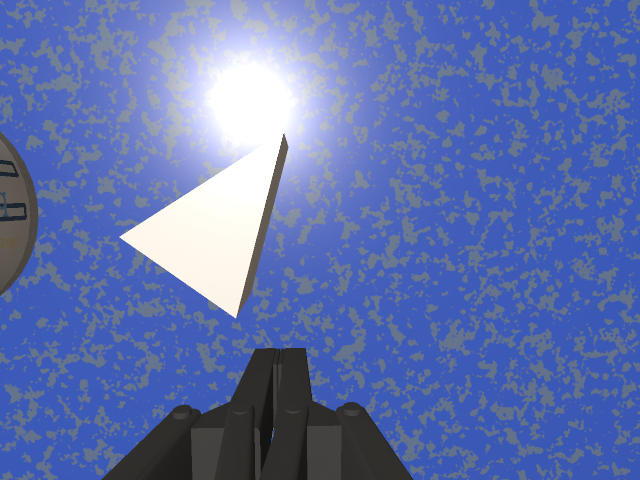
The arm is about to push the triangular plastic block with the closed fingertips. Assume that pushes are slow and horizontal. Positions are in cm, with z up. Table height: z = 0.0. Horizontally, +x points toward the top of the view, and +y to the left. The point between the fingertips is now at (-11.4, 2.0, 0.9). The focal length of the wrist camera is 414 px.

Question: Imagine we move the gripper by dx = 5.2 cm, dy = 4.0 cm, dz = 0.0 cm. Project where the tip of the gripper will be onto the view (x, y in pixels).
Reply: (172, 243)

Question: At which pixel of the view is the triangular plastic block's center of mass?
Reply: (224, 226)

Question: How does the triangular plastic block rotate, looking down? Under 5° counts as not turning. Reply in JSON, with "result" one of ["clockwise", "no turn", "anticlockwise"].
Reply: {"result": "clockwise"}

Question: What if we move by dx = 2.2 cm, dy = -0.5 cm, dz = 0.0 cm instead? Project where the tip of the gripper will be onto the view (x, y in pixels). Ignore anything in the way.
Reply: (293, 322)
